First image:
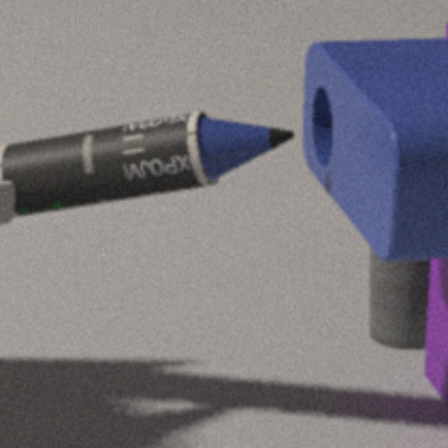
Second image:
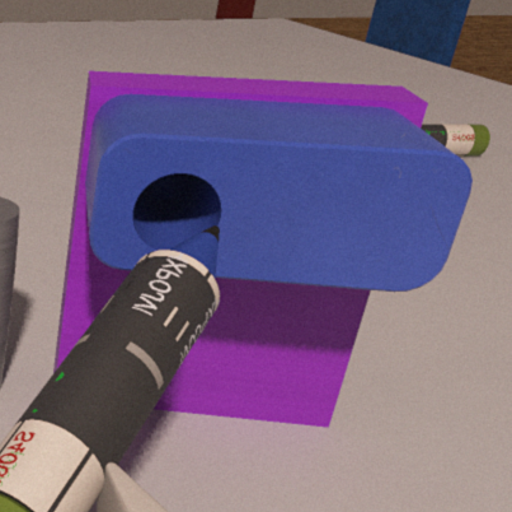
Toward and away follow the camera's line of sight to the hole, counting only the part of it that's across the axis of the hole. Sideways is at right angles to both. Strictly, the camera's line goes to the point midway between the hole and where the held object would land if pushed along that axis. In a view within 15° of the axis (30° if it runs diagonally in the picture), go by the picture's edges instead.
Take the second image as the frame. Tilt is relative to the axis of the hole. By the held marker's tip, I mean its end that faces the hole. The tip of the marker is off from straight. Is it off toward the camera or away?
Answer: toward
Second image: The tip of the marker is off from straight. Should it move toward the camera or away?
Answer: away
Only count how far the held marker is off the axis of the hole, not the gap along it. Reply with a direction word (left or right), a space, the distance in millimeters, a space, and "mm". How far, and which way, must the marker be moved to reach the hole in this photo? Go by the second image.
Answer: left 6.5 mm
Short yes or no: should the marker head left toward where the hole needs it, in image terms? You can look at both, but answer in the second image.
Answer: Yes
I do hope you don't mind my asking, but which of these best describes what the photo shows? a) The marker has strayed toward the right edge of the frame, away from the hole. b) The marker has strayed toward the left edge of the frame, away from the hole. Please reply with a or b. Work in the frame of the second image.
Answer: a
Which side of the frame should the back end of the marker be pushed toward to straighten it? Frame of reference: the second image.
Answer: Right
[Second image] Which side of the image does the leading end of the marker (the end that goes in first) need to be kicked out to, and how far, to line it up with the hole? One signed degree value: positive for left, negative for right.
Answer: 31°
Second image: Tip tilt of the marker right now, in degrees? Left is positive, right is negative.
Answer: -31°
